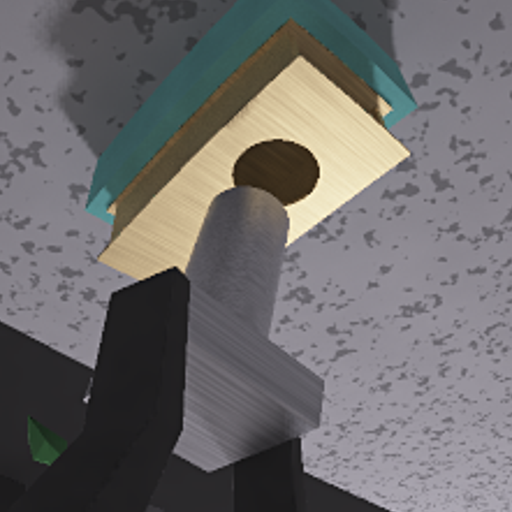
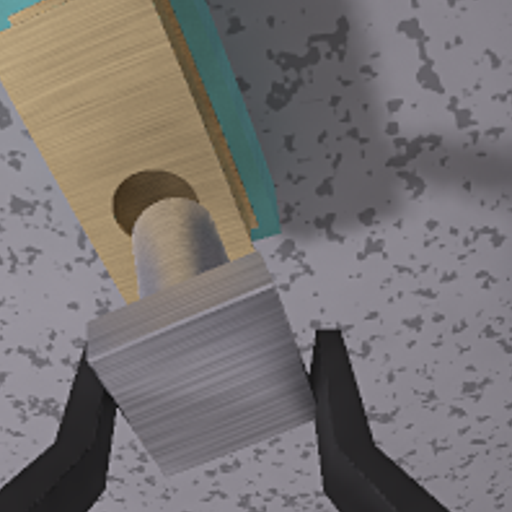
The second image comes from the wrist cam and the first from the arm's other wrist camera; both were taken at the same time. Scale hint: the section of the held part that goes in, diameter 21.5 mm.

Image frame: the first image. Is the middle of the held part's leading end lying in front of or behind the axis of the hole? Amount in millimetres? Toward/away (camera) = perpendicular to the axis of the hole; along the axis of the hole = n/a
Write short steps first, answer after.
The first image: tip at [249, 216], hole at [276, 175]
The second image: tip at [173, 233], hole at [155, 208]
Let g be the gap along the axis, d the offset away from the first image's camera, and s the offset to the right in the first image
s ≈ -8.1 mm
In the first image it looks 10.1 mm out along the axis: 0.62 g + 0.78 d + 0.03 s = 10.1
In the second image it looks 5.5 mm across the axis (right is positive): -0.97 d - 0.24 s = 5.5
Solving: g = 21.3 mm, d = -3.7 mm
Answer: 3.7 mm in front
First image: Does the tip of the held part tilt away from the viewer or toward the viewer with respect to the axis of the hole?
away
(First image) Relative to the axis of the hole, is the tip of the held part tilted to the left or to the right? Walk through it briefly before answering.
Tip at [249, 216]
50 mm back along its center line: [207, 367]
If it were straight, that would be at [256, 383]
The difference has a component of 46.3 px to the left
At about 4.95 px/mm, that's 46.3 / 4.95 = 9.4 mm
Its rear end leans asin(9.4 / 50) = 11° that way, so its tip points to the right
Answer: right
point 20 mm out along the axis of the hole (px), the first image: [280, 221]
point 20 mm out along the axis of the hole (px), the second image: [149, 249]
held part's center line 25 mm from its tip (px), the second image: [186, 284]
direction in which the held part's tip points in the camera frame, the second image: [-0.17, -0.55, 0.82]
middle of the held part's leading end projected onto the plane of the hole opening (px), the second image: [178, 190]
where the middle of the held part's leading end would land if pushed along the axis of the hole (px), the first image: [247, 166]
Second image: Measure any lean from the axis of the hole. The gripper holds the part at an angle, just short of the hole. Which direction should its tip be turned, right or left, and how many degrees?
Right, 9 degrees
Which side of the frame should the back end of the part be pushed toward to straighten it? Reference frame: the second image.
Left
